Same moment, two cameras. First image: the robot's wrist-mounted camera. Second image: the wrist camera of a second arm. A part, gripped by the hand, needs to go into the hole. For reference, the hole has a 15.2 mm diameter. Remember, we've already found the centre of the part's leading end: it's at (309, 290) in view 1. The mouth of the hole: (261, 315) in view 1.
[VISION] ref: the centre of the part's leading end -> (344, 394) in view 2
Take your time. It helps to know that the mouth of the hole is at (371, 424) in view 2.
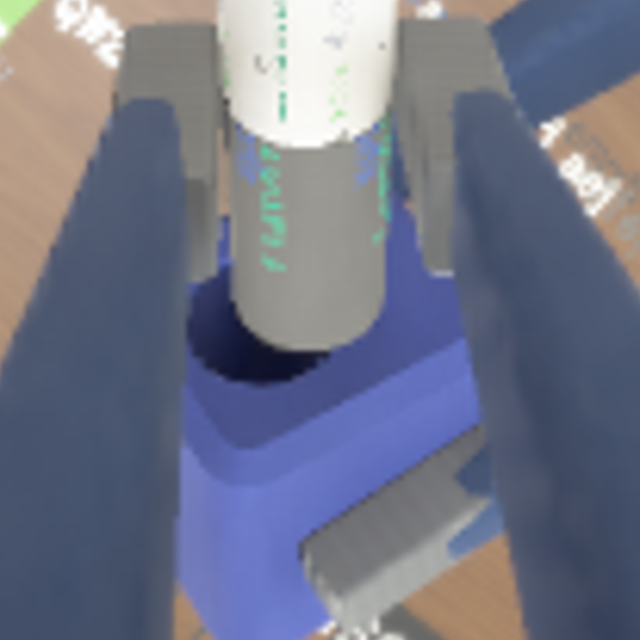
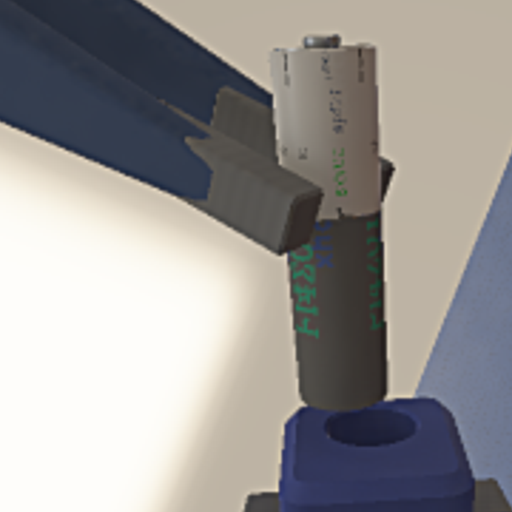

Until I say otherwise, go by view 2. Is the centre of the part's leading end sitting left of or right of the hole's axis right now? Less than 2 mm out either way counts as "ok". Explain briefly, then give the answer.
Tip at (344, 394), hole at (371, 424)
Gap along the axis ≈ 6.9 mm
Pushed straight in, it lands at (346, 433)
Its miss has a component of 25.6 px left
Scale that way ≈ 6.03 px/mm
Offset = 25.6 / 6.03 = 4.2 mm
=> Left
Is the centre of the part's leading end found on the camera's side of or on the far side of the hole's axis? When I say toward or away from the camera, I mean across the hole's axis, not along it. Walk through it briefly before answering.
View 2: tip at (344, 394), hole at (371, 424)
View 1: tip at (309, 290), hole at (261, 315)
Let g be the gap along the axis, d the offset away from view 2's camera, and s the offset to the right in view 2
s ≈ -4.3 mm
In view 2 it looks 5.0 mm out along the axis: 0.9 g + 0.43 d + 0.01 s = 5.0
In view 1 it looks 4.5 mm across the axis (right is positive): -0.88 d - 0.48 s = 4.5
Solving: g = 6.9 mm, d = -2.8 mm
=> Camera's side
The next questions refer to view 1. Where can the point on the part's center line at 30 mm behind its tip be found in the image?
(307, 74)
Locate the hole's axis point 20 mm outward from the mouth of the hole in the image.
(258, 183)
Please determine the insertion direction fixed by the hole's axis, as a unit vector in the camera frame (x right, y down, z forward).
[-0.01, 0.74, 0.67]
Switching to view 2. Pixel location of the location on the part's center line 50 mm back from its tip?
(322, 46)
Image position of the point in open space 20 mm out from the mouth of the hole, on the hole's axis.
(366, 308)
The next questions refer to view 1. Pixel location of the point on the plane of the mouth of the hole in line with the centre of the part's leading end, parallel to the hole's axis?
(308, 333)
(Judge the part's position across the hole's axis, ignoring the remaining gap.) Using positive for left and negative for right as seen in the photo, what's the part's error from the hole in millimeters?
-4.6 mm
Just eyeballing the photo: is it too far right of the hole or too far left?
It's too far right.
